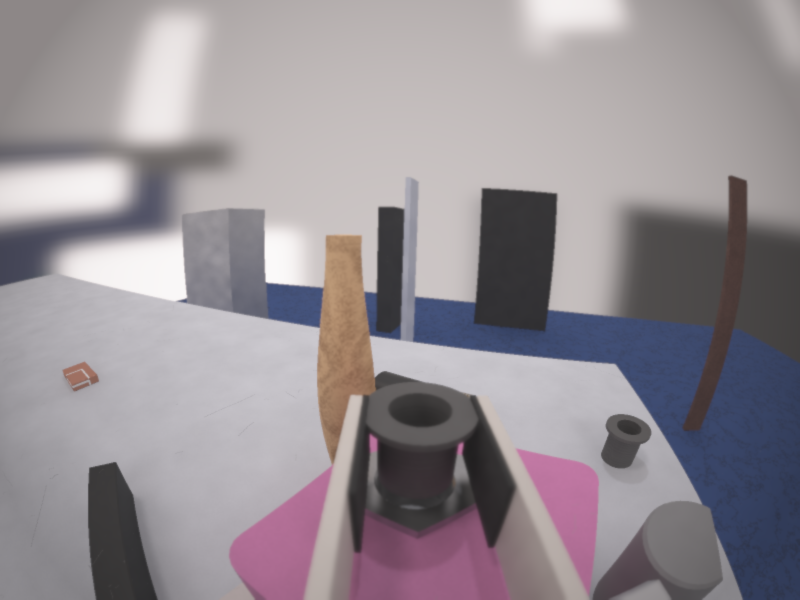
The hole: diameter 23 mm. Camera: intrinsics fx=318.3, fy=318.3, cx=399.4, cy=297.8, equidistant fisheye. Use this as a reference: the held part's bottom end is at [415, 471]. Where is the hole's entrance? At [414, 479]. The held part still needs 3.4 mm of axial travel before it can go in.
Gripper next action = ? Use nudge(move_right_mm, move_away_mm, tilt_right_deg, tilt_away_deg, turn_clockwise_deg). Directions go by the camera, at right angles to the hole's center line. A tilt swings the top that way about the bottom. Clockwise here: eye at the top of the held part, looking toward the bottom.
nudge(0.0, 0.0, 0, 0, 0)
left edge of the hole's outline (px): [376, 476]
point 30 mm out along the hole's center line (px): [421, 396]
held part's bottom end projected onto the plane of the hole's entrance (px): [414, 479]
